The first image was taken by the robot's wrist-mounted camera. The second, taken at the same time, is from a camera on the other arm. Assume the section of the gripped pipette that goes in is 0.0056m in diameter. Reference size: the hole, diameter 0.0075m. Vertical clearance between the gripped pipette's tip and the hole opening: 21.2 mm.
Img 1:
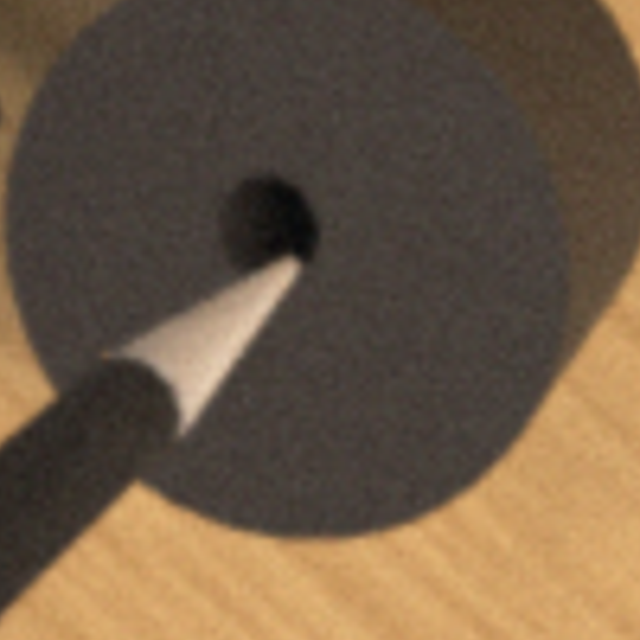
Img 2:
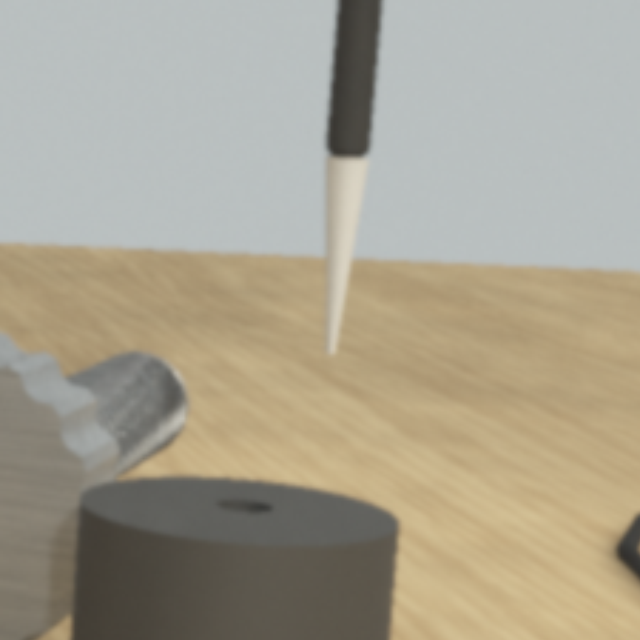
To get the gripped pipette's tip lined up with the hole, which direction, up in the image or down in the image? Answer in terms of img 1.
down
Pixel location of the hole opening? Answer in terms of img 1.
[267, 228]
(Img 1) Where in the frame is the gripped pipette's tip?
[289, 266]
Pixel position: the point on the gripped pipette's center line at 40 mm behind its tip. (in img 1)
[19, 510]
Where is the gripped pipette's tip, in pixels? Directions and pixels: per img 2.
[330, 353]
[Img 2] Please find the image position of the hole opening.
[244, 506]
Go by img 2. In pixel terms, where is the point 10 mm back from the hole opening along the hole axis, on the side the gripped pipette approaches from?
[249, 431]
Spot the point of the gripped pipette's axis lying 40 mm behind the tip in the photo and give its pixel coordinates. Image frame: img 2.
[356, 42]
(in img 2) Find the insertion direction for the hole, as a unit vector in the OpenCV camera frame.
[-0.06, 0.99, 0.12]
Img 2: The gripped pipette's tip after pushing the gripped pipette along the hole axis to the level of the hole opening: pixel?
[317, 514]
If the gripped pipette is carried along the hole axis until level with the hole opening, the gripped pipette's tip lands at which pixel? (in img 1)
[389, 179]
